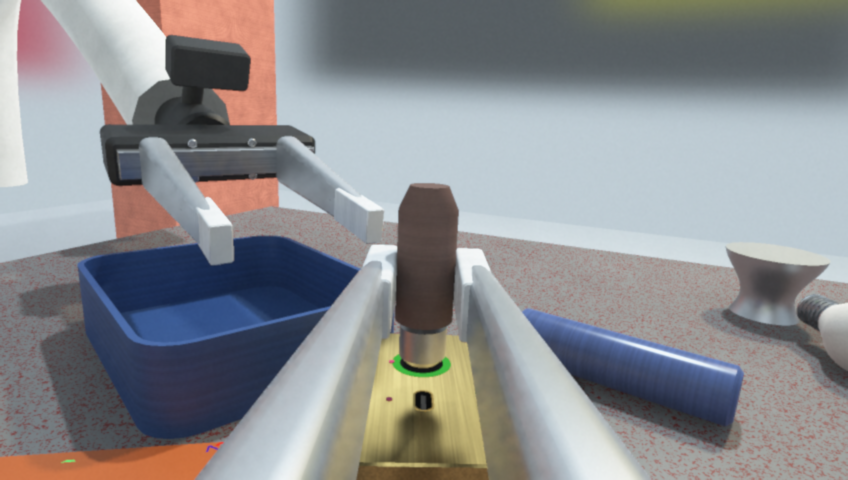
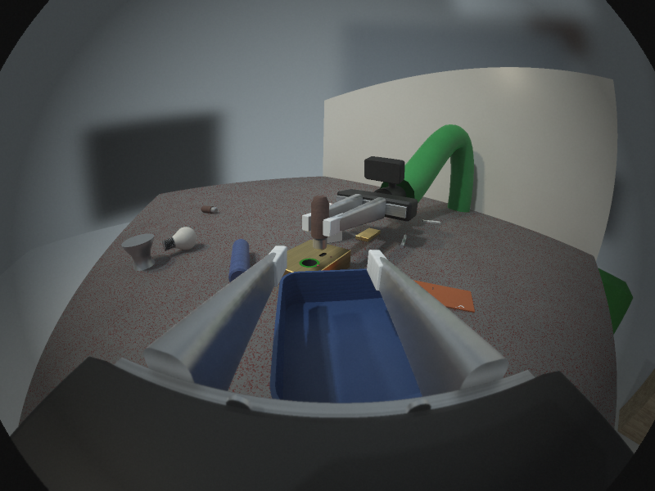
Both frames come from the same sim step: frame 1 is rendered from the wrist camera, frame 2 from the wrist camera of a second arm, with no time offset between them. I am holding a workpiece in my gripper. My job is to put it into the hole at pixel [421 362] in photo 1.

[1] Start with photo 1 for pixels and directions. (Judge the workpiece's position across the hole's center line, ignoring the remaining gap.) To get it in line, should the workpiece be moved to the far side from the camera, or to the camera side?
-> To the far side from the camera, 17.4 mm.
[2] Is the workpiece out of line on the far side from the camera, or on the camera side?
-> On the camera side, 17.4 mm.
